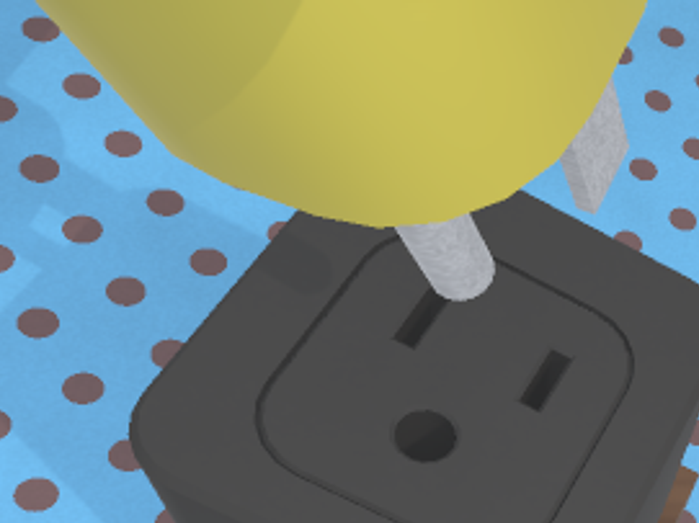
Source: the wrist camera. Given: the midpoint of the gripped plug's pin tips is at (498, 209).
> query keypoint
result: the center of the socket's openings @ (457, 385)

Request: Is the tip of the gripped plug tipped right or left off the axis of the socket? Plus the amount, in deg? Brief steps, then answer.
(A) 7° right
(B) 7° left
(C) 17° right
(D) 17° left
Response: Tip at (498, 209)
10 mm back along its center line: (453, 114)
If it were straight, that would be at (501, 104)
The difference has a component of 49.1 px left
At about 16.24 px/mm, that's 49.1 / 16.24 = 3.0 mm
Its tail end leans asin(3.0 / 10) = 17° that way, so its tip points right
So: C
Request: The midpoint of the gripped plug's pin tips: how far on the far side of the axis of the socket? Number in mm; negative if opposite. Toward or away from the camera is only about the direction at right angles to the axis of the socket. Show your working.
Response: Tip at (498, 209), socket at (457, 385)
Gap along the axis ≈ 23.0 mm
Pushed straight in, it lands at (492, 378)
Its miss has a component of 9.8 px farther from the camera
Scale that way ≈ 9.23 px/mm
Offset = 9.8 / 9.23 = 1.1 mm
So: 1.1
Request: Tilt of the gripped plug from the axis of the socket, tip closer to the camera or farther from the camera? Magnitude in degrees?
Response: farther, 6°
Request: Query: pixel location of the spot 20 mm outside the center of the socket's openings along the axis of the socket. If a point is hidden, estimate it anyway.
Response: (454, 242)
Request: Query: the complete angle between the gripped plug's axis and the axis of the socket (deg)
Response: 18°
